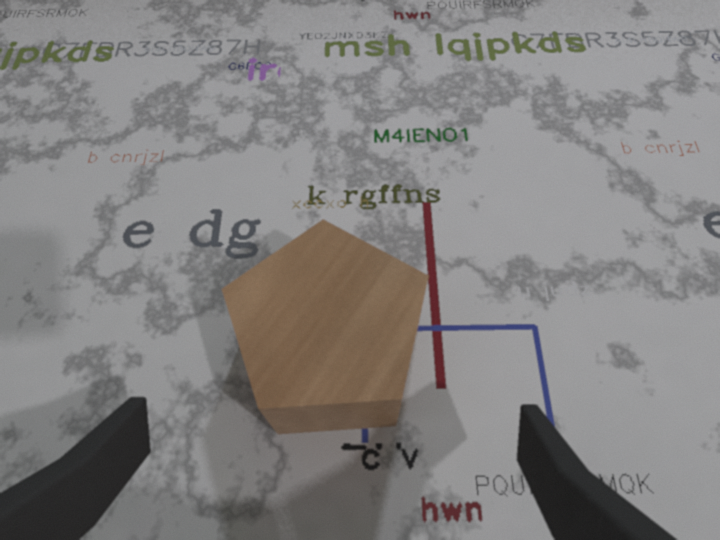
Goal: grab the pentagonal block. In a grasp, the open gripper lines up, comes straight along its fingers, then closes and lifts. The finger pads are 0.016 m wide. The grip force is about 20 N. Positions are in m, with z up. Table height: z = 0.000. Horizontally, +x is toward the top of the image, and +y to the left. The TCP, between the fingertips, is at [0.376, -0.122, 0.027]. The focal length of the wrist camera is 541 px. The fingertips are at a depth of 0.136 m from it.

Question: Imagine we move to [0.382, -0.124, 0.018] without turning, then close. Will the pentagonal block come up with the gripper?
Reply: Yes.
